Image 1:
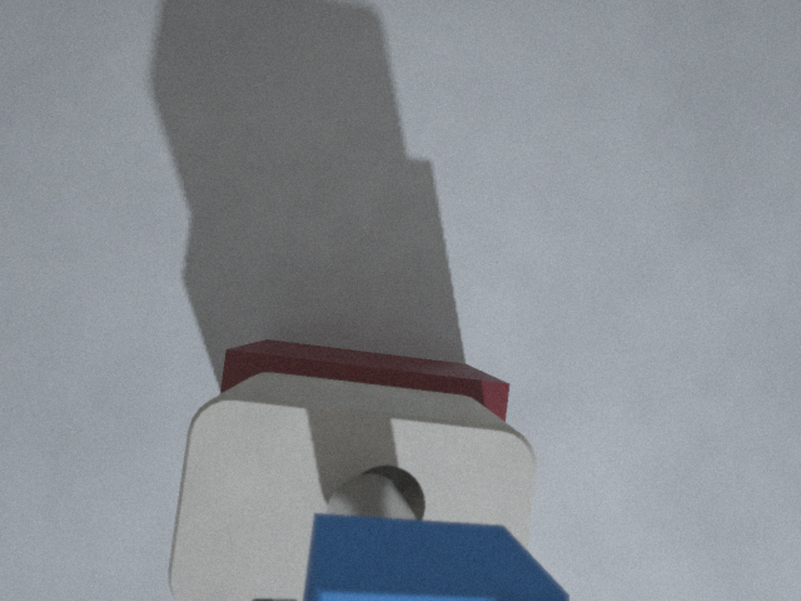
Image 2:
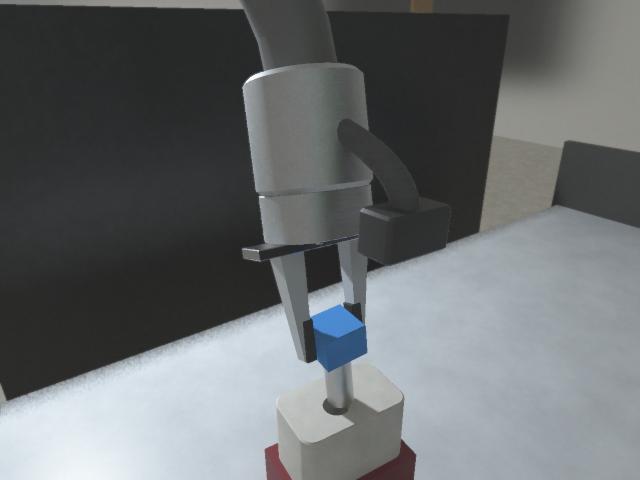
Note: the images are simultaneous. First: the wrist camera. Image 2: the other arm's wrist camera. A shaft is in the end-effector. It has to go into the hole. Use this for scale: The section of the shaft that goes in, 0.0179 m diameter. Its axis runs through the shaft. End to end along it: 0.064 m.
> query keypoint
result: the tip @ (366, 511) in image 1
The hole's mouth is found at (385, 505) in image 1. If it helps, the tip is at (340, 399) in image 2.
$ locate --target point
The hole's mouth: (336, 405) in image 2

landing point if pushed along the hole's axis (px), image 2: (340, 401)
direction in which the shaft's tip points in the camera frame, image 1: [-0.18, 0.02, 0.98]
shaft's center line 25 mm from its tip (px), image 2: (338, 371)
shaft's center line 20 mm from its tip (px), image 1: (378, 550)
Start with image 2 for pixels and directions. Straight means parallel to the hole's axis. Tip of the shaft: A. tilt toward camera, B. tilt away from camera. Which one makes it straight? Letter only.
A
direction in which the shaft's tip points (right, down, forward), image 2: [0.09, 0.88, 0.46]
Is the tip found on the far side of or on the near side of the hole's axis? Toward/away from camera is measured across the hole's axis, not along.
far side
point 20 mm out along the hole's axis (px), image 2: (336, 381)
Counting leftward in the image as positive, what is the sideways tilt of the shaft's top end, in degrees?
5°
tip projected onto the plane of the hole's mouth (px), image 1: (366, 508)
